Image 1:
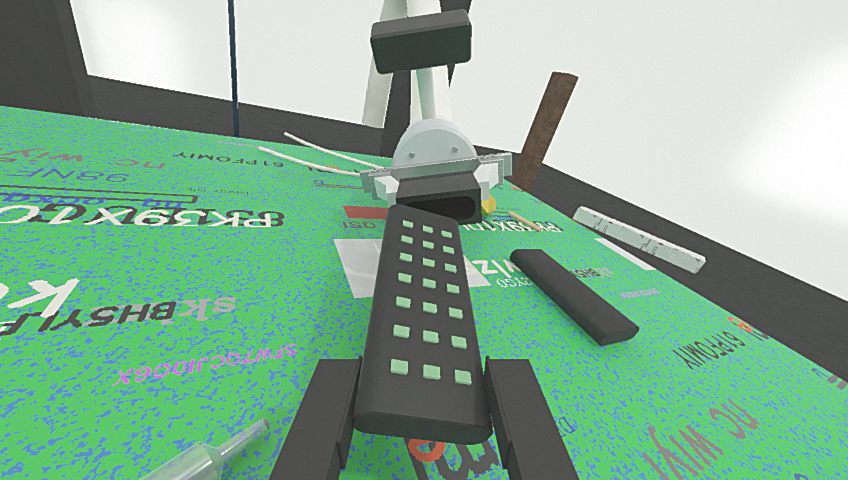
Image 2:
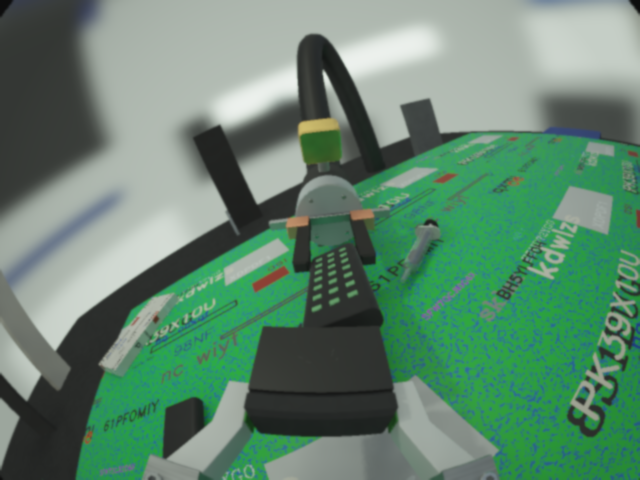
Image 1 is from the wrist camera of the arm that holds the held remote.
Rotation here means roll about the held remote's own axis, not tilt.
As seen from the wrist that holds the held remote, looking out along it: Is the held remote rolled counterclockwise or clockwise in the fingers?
clockwise

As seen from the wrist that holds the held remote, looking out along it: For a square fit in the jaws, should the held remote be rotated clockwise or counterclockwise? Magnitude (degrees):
counterclockwise, 18°
